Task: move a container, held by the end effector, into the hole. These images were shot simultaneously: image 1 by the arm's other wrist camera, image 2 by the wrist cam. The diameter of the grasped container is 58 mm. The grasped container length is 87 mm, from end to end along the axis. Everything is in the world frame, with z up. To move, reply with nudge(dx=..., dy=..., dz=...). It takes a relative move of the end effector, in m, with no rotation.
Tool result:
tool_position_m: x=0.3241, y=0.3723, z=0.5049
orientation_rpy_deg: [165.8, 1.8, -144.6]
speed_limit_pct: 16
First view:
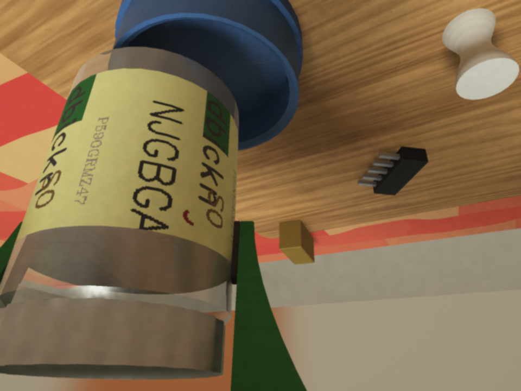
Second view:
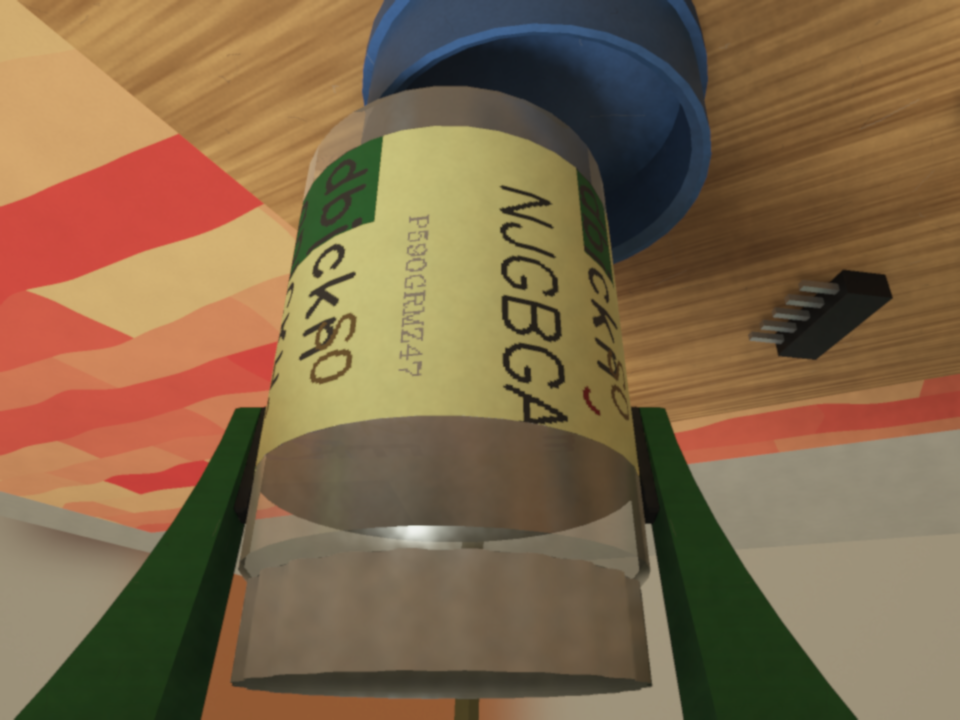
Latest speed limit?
16%
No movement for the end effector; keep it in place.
nudge(dx=0.0000, dy=0.0000, dz=0.0000)
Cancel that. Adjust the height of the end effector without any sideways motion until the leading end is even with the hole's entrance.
nudge(dx=0.0000, dy=0.0000, dz=-0.0090)
